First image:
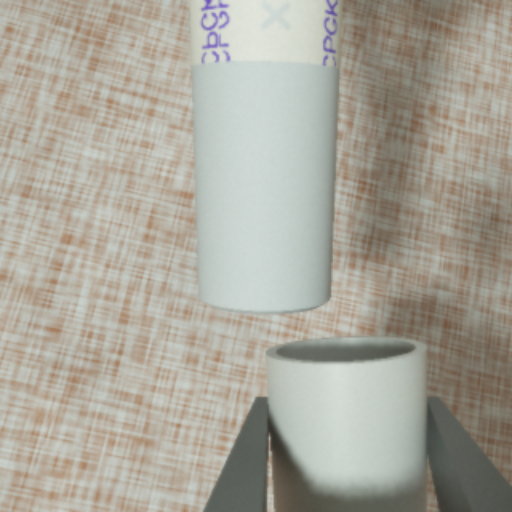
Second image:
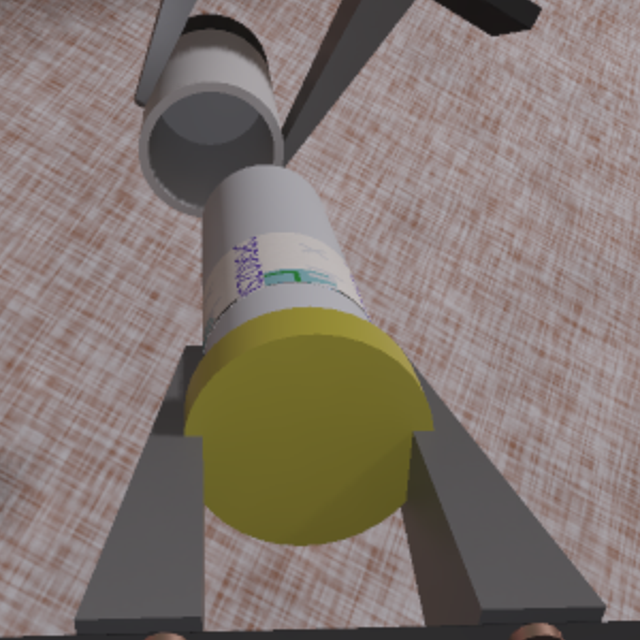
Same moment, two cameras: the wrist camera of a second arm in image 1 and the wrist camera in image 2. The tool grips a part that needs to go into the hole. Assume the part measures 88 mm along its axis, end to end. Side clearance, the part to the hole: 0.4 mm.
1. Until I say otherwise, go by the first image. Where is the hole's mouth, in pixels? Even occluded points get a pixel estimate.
[345, 348]
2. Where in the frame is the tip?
[264, 300]
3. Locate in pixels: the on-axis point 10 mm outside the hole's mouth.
[343, 299]
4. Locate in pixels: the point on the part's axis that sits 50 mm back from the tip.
[266, 30]
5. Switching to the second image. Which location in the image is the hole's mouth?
[211, 153]
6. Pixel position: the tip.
[263, 224]
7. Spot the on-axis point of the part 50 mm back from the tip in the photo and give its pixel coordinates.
[283, 321]
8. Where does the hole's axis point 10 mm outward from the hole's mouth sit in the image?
[211, 172]
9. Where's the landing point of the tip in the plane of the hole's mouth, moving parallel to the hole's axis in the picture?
[260, 204]
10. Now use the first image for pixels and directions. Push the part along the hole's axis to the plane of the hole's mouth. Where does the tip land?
[267, 347]
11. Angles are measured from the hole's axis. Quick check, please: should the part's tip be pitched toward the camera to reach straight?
Yes
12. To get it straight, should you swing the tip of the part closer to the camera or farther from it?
closer
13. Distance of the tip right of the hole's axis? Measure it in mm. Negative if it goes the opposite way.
-16.0
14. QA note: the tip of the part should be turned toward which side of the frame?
Right
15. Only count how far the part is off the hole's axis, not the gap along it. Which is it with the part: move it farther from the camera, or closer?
Move it closer to the camera, 5.3 mm.
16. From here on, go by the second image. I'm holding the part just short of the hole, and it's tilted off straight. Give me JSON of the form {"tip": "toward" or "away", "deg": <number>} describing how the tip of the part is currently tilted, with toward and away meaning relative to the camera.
{"tip": "away", "deg": 8}
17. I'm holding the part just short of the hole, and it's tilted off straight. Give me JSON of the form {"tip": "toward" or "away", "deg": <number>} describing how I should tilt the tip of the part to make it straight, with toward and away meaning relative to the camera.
{"tip": "toward", "deg": 8}
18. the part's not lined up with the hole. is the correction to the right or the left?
to the left
